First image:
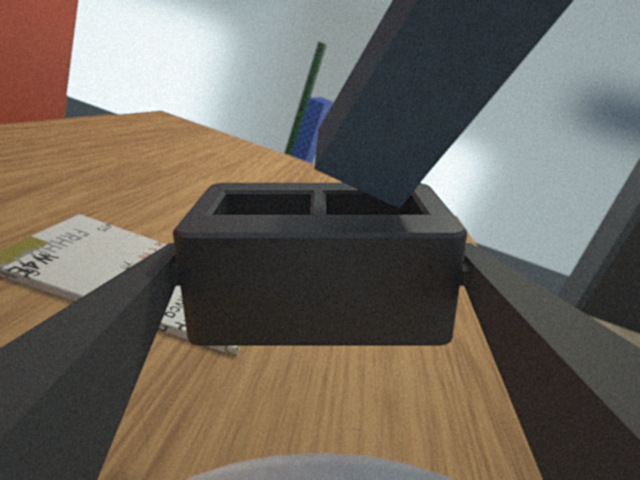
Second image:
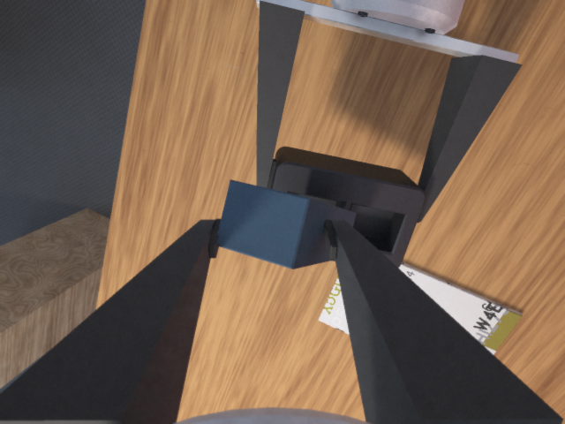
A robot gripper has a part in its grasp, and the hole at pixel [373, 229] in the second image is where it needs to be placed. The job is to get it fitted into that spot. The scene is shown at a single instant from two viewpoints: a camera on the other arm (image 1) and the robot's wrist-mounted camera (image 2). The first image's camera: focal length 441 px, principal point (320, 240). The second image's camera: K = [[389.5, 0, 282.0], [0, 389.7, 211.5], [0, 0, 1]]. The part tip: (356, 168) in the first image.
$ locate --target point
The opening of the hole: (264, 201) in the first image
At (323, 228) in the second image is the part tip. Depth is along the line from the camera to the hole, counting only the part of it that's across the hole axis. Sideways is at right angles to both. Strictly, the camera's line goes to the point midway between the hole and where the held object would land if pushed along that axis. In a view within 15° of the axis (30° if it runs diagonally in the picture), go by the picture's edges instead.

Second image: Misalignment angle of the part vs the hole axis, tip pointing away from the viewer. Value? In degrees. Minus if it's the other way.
32.9
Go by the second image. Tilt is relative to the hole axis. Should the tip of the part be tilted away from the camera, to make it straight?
No
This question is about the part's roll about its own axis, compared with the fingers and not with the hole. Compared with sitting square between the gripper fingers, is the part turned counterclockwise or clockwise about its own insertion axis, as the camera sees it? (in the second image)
Clockwise
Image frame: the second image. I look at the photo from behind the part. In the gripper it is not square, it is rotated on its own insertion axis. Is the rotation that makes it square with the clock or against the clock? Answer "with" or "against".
against
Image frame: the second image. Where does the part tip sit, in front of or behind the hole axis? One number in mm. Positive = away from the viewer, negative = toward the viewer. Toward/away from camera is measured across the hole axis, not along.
-18
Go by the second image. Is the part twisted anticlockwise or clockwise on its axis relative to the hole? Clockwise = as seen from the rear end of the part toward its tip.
Anticlockwise
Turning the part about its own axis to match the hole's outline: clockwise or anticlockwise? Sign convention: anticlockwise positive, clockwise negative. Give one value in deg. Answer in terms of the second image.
-2.0
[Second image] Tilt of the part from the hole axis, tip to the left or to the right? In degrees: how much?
Right, 9.9°
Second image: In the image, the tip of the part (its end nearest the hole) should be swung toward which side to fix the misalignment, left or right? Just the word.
left
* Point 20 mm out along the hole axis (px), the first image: (261, 140)
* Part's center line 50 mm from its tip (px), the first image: (458, 21)
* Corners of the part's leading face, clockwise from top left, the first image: (318, 131), (391, 167), (396, 207), (315, 169)
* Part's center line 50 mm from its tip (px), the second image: (292, 225)
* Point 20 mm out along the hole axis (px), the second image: (382, 246)
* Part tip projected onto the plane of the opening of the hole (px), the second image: (321, 219)
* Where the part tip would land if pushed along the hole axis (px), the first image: (355, 201)
